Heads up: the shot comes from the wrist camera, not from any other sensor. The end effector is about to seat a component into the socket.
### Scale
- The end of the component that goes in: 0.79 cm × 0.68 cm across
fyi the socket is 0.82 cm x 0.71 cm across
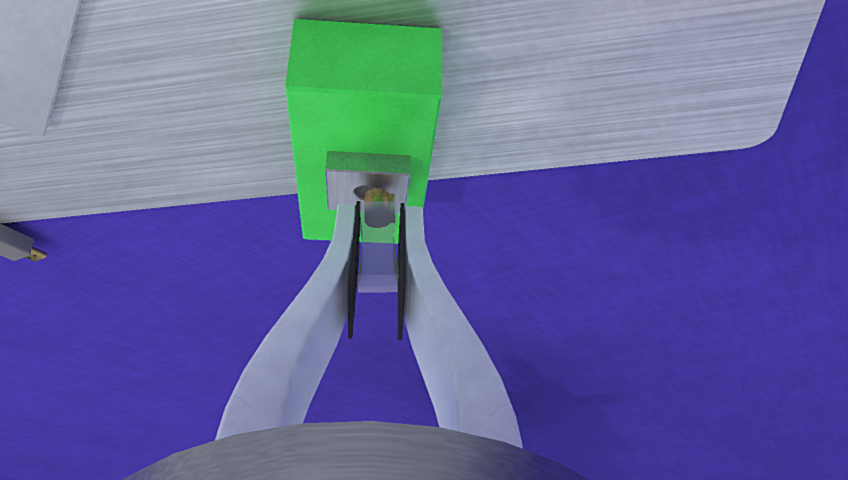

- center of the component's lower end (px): (377, 194)
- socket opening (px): (367, 193)
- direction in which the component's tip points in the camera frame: [-0.04, -0.88, 0.48]
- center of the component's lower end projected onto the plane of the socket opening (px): (377, 188)
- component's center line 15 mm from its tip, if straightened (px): (375, 244)
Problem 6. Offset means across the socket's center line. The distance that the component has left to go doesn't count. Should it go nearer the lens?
No
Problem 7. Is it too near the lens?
Yes
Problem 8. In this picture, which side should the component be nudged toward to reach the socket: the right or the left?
It should be nudged toward the left.
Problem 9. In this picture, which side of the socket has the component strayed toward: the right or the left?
It has strayed toward the right.
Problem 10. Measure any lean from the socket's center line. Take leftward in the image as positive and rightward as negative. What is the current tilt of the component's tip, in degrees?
2.8°
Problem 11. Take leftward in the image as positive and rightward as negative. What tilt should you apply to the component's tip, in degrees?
-2.8°
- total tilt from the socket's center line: 2.8°
